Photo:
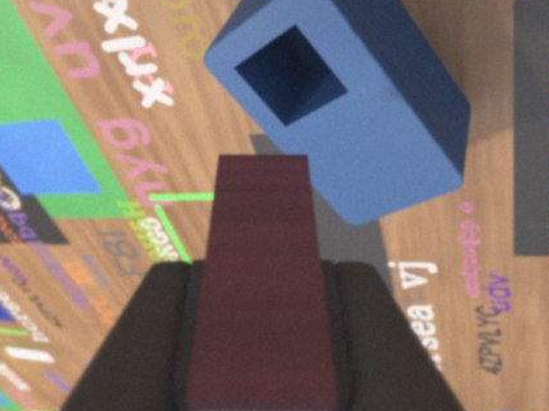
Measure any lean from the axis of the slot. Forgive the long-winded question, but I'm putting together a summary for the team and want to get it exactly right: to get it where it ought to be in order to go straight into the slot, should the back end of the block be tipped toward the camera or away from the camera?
Away

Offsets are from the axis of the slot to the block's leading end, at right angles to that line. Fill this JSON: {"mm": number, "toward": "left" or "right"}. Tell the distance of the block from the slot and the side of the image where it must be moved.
{"mm": 4.1, "toward": "left"}

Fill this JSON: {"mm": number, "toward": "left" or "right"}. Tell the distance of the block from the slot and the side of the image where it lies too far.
{"mm": 4.1, "toward": "right"}

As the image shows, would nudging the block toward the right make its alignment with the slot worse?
Yes

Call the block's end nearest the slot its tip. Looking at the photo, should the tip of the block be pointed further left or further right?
It should be pointed further right.
